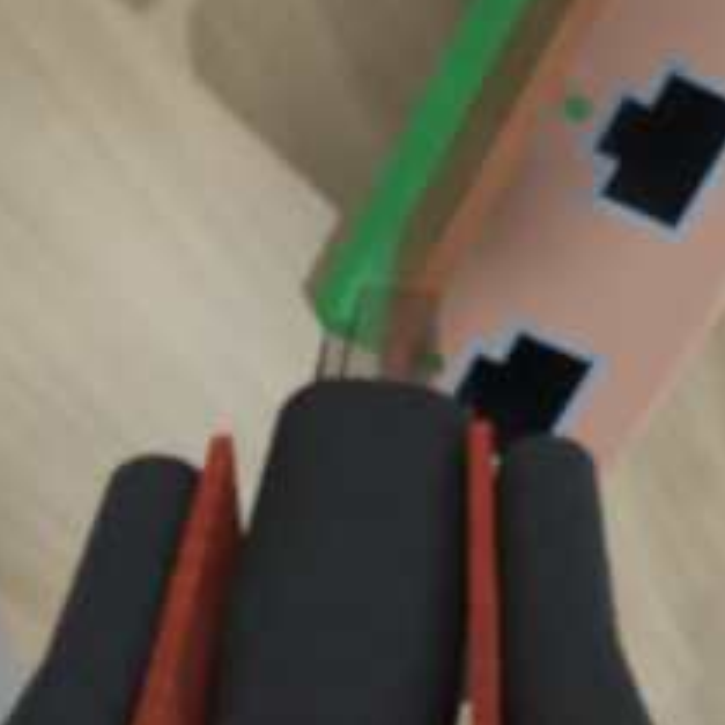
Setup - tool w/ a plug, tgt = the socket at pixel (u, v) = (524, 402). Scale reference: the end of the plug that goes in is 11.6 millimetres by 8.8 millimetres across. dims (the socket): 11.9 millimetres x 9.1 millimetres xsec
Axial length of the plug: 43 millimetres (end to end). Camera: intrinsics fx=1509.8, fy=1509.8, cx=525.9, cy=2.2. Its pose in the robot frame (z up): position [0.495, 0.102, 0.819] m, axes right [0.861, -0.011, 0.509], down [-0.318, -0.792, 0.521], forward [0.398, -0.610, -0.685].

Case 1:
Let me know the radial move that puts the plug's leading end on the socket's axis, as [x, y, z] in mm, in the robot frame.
[8.0, -6.4, 6.9]
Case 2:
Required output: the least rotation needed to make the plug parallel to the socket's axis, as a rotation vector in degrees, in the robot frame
[-1, 2, -1]
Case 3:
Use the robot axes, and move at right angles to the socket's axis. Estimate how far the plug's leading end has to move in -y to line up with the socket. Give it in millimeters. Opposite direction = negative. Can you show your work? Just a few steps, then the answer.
Move right ≈ 10.8 mm, along [0.86, -0.07, 0.51]
Move away from the camera ≈ 5.9 mm, along [-0.21, -0.95, 0.22]
y: 10.8 × -0.07 + 5.9 × -0.95 = -6.4 mm
Final answer: +6.4
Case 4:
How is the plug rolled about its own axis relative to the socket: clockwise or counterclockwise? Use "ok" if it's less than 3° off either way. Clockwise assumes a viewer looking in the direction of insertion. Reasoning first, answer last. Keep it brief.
Across its tip, its midline runs from (339, 344) to (449, 356)
Matched to the socket, that would run from (344, 328) to (443, 371)
So it's rolled about 20° counterclockwise
Final answer: counterclockwise
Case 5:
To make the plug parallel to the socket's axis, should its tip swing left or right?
left
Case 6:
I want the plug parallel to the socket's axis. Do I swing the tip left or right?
left
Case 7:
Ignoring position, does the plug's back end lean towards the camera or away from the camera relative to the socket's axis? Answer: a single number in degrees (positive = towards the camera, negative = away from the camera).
-1
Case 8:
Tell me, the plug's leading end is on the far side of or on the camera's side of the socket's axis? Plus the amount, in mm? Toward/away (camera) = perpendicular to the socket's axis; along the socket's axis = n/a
camera's side, 5.9 mm
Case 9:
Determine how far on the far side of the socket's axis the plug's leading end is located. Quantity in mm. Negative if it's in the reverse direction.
-5.9
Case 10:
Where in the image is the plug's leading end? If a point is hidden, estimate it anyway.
(394, 350)
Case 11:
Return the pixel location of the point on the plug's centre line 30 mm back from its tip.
(347, 632)
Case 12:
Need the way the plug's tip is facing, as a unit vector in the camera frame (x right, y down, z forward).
[0.02, -0.37, 0.93]
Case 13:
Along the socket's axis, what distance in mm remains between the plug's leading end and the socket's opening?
2.2 mm
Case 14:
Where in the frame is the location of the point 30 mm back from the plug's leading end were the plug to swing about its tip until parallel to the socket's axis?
(360, 623)
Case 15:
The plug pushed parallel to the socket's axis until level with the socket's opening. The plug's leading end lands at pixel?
(396, 335)
